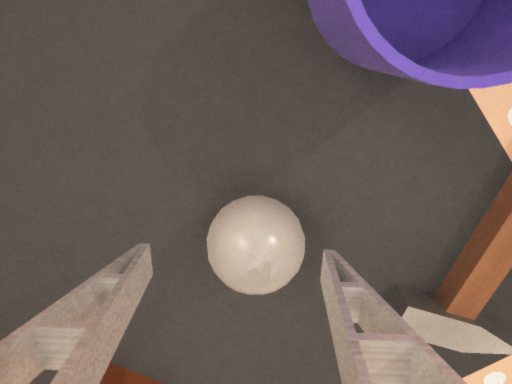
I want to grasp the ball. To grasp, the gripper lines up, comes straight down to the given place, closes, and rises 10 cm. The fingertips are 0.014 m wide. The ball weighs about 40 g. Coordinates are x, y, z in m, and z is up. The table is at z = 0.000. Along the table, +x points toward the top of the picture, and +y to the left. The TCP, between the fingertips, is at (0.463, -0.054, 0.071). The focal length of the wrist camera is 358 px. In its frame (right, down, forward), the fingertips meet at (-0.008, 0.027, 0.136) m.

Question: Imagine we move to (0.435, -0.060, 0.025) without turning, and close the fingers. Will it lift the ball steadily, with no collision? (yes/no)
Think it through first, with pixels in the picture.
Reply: Open fingertips: (194, 255) and (317, 259)
Their height above the table: 0.025 m
Way in: clear.
The fingers overlap it by 0.026 m from their tips.
Width at the pads: 0.049 m
Once gripped, the pads press on it head-on.
Weight: about 40 g
Center of mass: (255, 243), 0.008 m horizontally from the middle of where it's gripped
The pads can hold that.
Answer: yes
